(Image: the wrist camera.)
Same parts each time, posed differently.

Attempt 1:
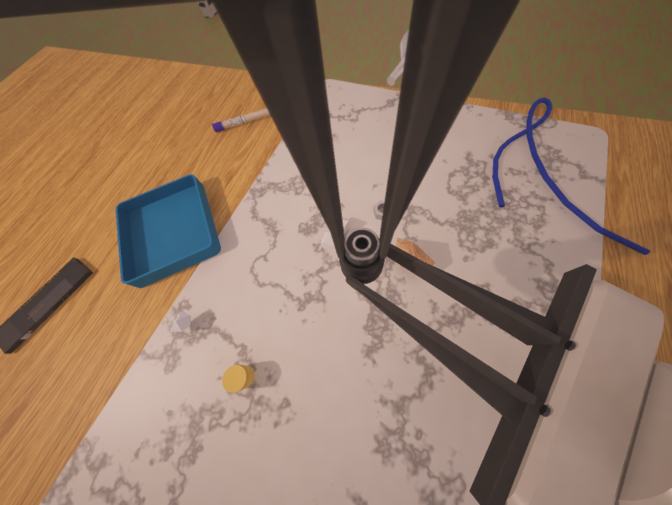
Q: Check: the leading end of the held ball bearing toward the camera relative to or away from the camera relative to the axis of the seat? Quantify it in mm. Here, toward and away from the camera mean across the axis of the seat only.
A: 0.0 mm
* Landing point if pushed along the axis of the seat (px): [361, 250]

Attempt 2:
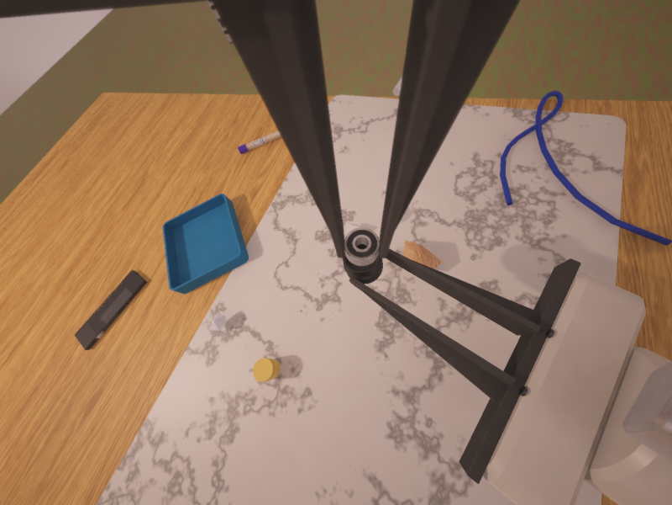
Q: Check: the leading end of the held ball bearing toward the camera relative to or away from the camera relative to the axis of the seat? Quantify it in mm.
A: Toward, 7.2 mm
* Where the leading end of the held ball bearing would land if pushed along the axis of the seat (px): [365, 263]

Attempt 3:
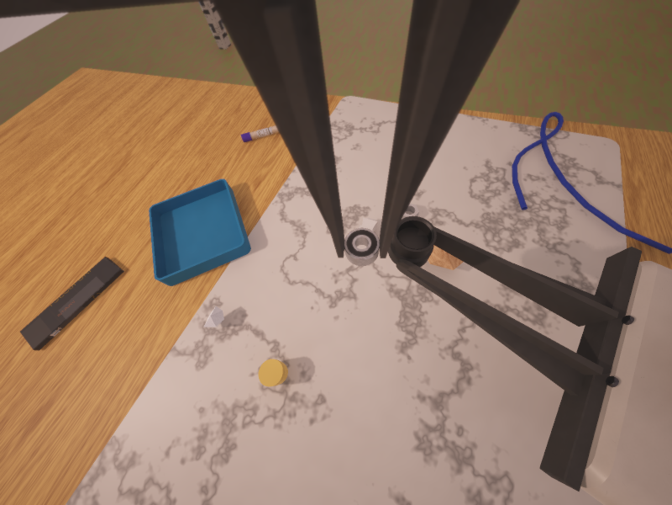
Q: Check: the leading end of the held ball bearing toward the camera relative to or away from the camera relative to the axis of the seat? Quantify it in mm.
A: Toward, 21.0 mm
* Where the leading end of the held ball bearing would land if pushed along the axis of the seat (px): [361, 254]

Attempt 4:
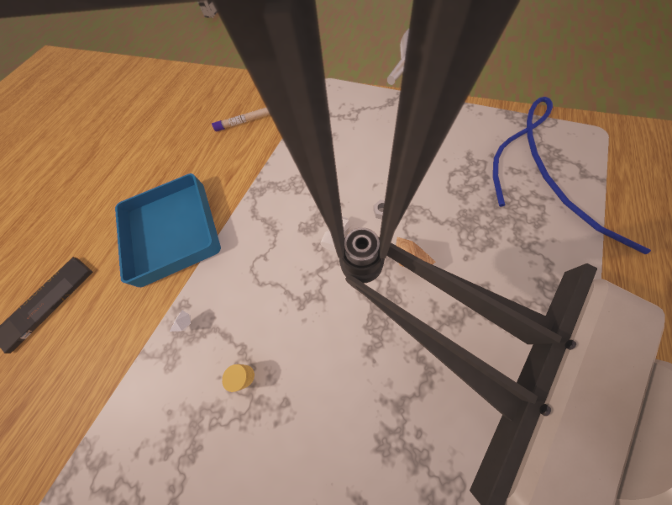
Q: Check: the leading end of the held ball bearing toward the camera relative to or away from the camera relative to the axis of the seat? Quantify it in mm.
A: Toward, 0.4 mm
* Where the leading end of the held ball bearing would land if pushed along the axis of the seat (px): [361, 250]

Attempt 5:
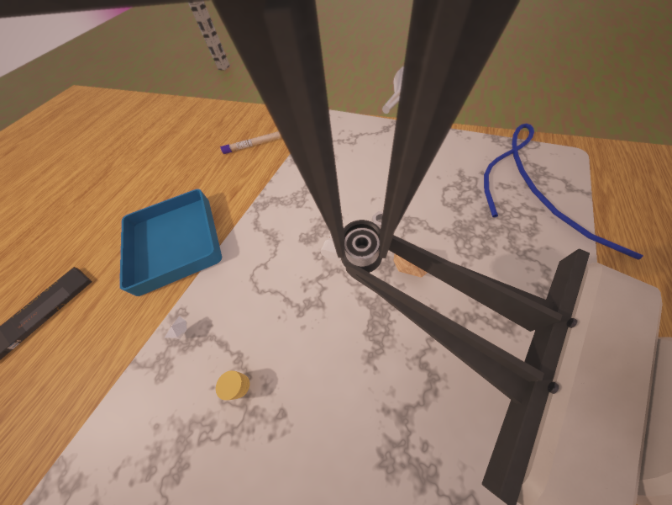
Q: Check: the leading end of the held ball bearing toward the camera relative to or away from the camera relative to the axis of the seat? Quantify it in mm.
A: Toward, 10.1 mm
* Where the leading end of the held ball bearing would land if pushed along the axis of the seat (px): [362, 251]

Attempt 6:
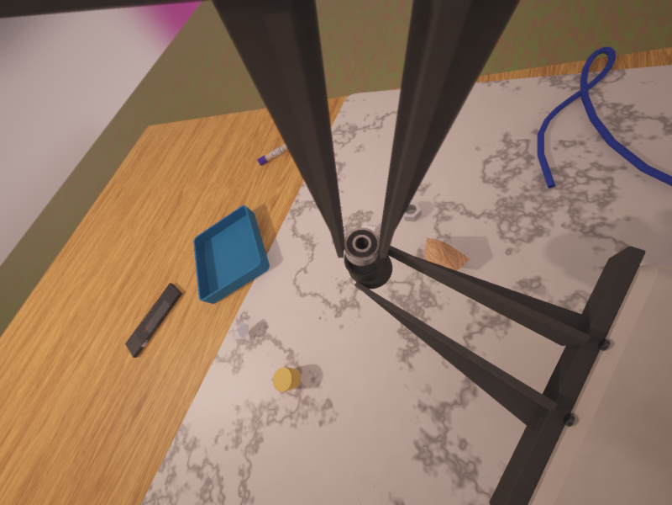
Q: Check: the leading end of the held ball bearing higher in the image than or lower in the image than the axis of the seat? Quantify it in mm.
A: Higher, 0.2 mm
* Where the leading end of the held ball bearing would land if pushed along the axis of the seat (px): [366, 256]

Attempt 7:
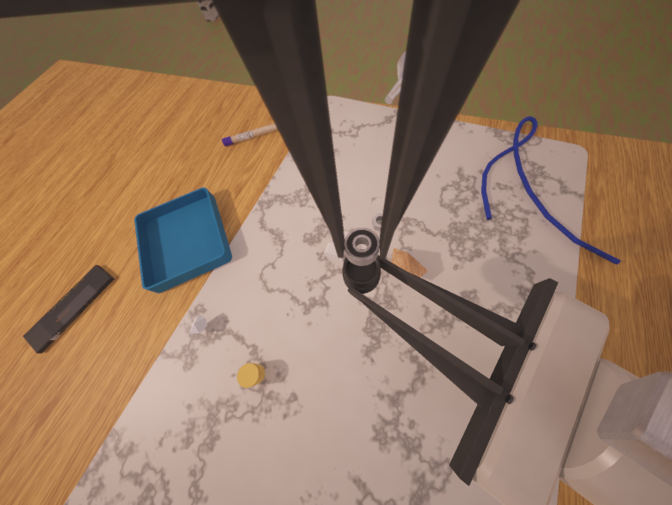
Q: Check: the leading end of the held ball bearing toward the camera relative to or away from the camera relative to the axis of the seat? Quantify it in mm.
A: Toward, 0.3 mm
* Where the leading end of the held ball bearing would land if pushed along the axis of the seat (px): [361, 266]

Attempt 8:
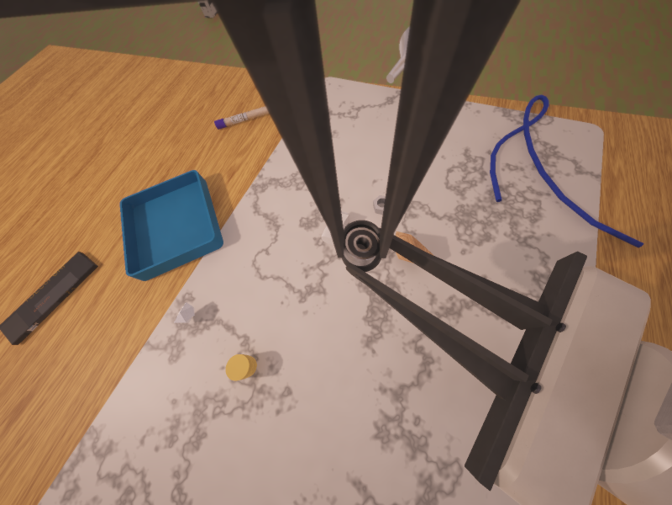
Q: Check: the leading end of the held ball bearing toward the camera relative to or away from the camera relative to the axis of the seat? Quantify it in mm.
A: Toward, 8.8 mm
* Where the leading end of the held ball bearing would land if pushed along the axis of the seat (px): [359, 252]
